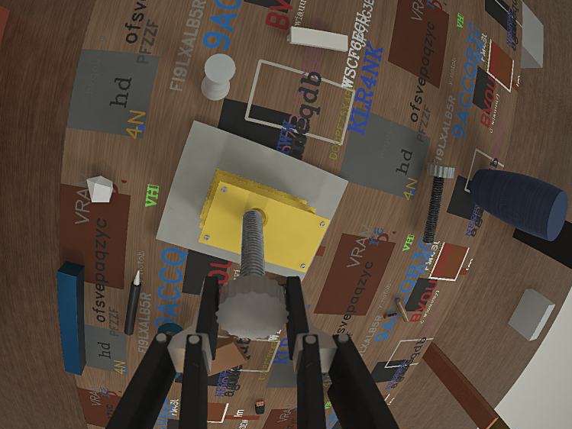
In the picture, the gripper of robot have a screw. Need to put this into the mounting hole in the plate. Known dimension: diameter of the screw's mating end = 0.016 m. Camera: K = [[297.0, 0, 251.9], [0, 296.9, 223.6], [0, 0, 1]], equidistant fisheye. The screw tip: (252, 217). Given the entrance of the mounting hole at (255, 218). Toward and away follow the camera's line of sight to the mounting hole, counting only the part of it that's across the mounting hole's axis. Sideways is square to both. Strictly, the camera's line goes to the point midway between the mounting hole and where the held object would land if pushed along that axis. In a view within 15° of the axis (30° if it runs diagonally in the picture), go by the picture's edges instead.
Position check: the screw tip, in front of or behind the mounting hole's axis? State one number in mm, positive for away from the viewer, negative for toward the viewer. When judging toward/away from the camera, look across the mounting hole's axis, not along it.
-3

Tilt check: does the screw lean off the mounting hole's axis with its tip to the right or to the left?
Right

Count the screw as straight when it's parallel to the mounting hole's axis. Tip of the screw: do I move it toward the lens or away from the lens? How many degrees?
Away from the lens, 7°

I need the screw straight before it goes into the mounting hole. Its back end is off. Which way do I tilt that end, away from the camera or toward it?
Toward the camera.

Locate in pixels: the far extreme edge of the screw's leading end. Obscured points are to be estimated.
(256, 224)

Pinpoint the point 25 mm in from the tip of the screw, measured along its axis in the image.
(252, 235)

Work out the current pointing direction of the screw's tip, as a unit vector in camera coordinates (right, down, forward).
[0.00, -0.52, 0.85]

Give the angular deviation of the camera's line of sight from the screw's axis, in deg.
30

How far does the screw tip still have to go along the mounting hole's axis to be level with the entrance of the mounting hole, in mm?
4 mm

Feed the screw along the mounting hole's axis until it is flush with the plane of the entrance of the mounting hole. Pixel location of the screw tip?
(251, 216)
